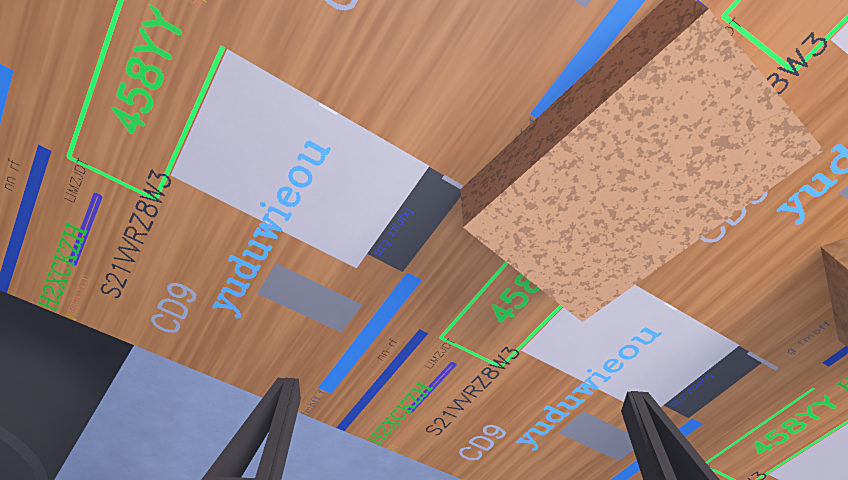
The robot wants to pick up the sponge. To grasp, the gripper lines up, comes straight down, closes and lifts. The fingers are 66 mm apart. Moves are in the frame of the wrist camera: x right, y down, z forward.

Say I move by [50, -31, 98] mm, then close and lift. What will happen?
It slips out as the fingers close.

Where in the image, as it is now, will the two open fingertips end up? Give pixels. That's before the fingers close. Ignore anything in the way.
[491, 238] and [672, 246]

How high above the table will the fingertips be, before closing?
9 mm

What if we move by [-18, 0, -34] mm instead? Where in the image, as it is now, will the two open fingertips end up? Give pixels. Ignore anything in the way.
[132, 445] and [580, 462]

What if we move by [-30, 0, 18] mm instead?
[187, 369] and [469, 380]

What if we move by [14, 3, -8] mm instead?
[364, 412] and [709, 425]

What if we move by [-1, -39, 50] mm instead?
[331, 210] and [562, 219]

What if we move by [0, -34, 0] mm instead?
[300, 222] and [623, 235]

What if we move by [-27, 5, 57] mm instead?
[248, 359] and [470, 367]
